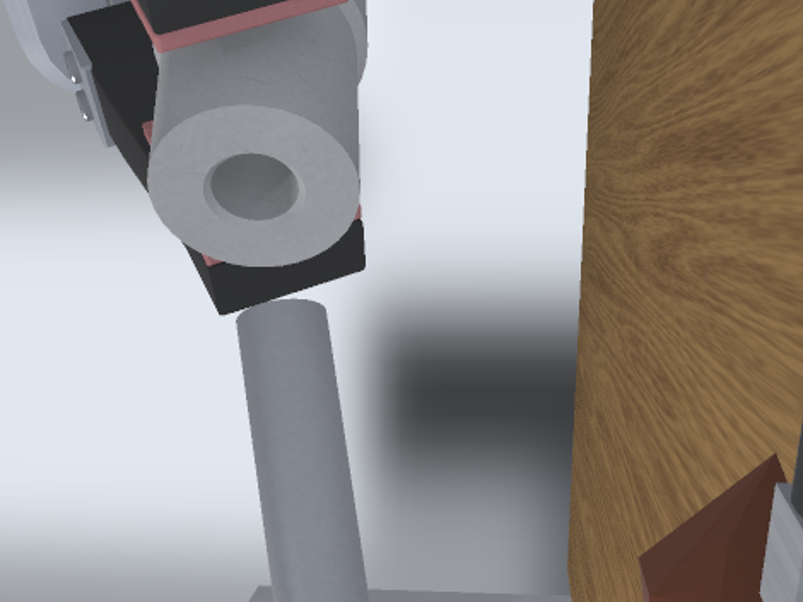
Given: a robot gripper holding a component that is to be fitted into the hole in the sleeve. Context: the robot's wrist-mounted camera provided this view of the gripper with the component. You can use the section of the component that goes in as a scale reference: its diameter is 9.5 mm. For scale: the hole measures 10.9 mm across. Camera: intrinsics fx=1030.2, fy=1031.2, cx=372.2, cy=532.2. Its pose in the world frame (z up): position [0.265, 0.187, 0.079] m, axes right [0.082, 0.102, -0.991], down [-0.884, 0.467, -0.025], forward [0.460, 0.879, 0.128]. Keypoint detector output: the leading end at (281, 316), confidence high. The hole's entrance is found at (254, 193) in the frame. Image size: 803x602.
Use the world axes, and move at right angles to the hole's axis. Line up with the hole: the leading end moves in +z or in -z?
+z
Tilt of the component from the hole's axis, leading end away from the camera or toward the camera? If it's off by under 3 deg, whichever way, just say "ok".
Toward
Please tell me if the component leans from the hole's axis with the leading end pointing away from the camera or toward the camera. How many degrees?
Toward, 18.5 deg
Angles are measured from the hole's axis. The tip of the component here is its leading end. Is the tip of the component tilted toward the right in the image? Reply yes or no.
no
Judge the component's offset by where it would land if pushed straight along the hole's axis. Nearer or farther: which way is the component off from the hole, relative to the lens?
Nearer
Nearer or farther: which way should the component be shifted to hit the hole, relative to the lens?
Farther
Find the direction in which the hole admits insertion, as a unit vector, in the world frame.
[0.99, 0.00, 0.11]
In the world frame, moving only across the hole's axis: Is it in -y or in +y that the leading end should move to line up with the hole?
+y
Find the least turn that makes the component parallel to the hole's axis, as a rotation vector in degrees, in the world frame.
[-2, 5, 20]
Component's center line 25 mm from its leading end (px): (314, 551)
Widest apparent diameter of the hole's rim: 88 px
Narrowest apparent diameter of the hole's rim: 66 px
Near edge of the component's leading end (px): (285, 299)
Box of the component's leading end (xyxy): [235, 298, 326, 333]
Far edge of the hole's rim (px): (254, 225)
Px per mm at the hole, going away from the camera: 6.1
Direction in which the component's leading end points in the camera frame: [-0.15, -0.98, 0.15]
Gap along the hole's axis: 26.6 mm
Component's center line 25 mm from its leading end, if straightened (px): (276, 527)
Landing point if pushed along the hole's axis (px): (285, 138)
